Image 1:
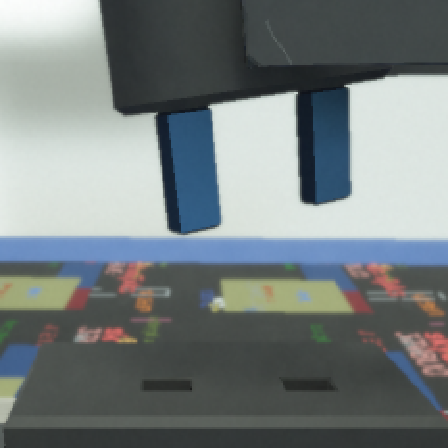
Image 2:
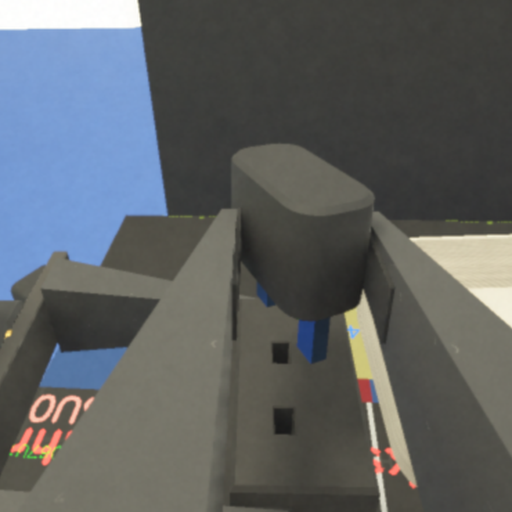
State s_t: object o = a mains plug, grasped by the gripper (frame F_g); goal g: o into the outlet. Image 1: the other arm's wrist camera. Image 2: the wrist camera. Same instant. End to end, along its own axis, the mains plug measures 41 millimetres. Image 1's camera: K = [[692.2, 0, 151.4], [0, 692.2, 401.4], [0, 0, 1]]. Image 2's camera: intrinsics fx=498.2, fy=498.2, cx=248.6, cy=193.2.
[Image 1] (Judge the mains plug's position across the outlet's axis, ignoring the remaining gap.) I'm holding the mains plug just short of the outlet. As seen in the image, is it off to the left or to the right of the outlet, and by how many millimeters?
To the right, 2.3 mm
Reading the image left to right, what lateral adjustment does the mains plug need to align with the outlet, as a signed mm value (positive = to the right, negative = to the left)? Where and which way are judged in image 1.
-2.3 mm
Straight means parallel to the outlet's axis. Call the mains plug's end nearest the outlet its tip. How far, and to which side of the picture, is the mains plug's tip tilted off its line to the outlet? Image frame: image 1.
7.6° to the right
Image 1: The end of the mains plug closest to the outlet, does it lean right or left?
It leans right.
